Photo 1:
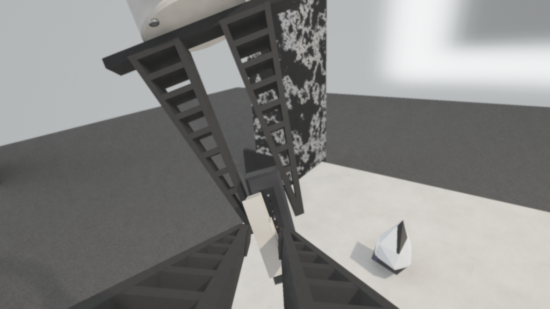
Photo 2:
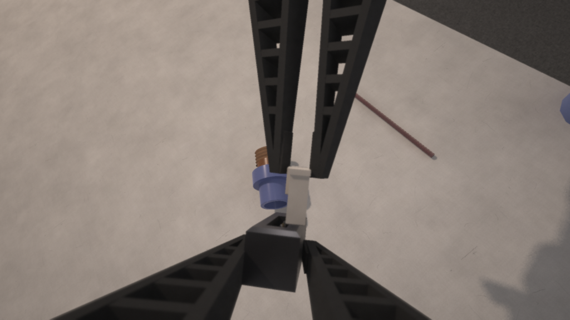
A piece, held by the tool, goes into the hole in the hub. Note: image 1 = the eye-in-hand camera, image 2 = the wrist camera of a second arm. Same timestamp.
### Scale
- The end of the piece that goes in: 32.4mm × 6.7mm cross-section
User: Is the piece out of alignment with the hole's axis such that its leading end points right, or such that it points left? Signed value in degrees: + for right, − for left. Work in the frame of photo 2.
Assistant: 0
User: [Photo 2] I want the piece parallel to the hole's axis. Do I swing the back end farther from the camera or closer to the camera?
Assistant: Farther
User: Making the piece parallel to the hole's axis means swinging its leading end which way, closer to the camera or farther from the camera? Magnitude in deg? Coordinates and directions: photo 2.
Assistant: Closer, 6°
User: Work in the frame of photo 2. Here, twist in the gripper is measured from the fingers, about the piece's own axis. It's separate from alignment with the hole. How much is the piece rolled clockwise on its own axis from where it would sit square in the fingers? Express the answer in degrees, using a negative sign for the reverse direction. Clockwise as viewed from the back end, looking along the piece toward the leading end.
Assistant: -25
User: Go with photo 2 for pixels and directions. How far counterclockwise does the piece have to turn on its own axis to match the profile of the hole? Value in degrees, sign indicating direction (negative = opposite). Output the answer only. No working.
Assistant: -4
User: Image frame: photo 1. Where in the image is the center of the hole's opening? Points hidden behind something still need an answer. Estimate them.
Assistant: [274, 220]
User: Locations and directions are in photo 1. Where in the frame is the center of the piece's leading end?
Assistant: [265, 225]
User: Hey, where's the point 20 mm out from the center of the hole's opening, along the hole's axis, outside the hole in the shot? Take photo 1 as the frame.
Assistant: [276, 235]
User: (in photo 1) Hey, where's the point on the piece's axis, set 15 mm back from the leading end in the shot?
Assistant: [264, 234]
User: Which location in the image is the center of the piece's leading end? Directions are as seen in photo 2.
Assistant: [295, 215]
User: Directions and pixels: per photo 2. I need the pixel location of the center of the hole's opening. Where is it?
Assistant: [282, 220]
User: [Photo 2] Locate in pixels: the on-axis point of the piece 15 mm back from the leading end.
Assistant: [299, 178]
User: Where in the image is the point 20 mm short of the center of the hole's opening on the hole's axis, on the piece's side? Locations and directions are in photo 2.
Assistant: [286, 170]
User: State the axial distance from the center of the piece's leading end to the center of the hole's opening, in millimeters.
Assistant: 2.6 mm
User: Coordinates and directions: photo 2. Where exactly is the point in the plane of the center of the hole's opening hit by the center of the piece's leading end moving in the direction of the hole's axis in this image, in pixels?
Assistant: [294, 222]
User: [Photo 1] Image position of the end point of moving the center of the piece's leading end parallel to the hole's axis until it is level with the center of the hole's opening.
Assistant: [265, 223]
